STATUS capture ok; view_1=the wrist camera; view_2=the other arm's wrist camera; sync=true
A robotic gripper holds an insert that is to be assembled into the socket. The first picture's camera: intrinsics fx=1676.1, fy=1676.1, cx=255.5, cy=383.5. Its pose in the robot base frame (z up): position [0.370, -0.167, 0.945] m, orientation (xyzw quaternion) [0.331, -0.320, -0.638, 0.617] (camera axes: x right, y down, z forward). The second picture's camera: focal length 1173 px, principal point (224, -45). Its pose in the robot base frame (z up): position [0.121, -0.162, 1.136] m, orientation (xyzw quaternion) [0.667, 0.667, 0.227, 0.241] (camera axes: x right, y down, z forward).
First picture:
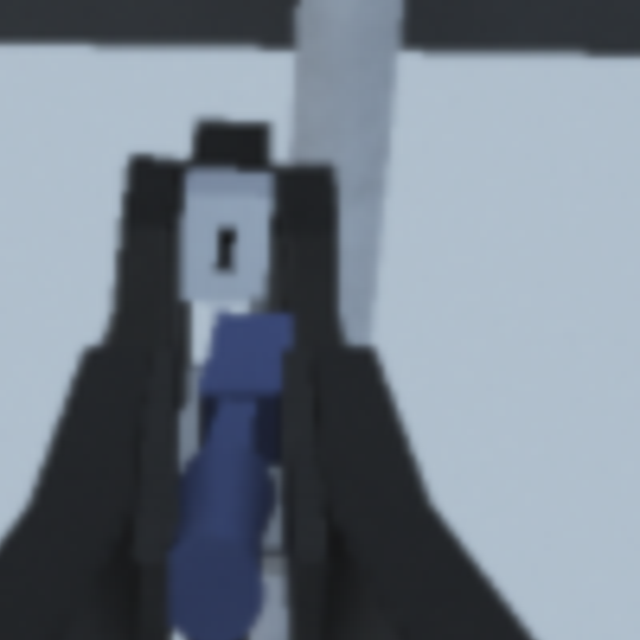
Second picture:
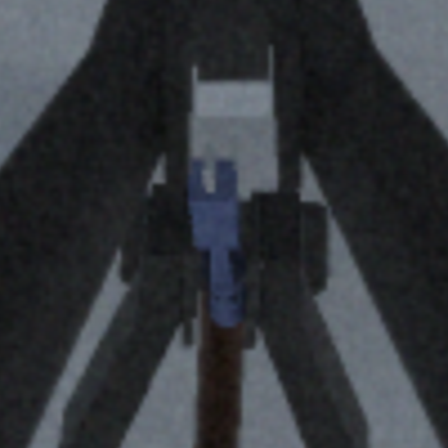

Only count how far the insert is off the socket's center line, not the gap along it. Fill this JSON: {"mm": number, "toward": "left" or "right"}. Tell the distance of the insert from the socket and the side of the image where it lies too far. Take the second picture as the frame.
{"mm": 3, "toward": "left"}
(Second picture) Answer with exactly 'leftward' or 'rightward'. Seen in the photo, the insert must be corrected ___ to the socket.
rightward
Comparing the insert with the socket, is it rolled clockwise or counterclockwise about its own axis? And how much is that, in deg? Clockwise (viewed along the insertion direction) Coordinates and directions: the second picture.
Hard to tell from this view: somewhere between 19.0 deg clockwise and 16.0 deg counterclockwise. I'd look again from closer, or from another side.
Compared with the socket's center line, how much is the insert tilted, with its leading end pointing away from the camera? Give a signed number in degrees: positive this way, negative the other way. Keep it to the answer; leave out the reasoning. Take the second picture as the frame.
+0.3
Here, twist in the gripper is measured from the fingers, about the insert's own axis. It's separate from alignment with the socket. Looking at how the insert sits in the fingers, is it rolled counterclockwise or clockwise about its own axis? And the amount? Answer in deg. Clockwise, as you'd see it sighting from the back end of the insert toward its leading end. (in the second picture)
Can't tell exactly from this view: somewhere between 24.0 deg clockwise and 11.0 deg counterclockwise. I'd look again from closer, or from another side.
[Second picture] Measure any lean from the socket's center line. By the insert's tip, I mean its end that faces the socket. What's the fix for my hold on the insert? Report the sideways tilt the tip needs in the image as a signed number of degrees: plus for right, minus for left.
3.6°
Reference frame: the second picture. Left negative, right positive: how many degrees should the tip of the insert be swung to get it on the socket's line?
3.6°
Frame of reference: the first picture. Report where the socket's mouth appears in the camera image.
(225, 250)
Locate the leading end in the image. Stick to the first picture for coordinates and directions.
(258, 320)
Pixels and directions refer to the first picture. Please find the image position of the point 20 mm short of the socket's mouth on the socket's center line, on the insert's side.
(218, 338)
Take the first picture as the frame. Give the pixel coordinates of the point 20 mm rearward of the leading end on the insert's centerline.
(238, 431)
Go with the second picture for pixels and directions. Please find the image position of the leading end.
(208, 156)
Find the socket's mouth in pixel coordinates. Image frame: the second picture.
(232, 79)
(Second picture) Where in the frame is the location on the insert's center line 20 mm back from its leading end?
(218, 231)
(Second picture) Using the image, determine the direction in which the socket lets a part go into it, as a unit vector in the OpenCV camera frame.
[-0.01, -0.69, -0.72]
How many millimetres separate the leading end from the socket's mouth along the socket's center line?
20 mm
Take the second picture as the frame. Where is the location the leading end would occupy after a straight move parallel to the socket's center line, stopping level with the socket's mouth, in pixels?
(205, 65)
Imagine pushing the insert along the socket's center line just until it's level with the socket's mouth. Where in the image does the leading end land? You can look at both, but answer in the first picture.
(261, 231)
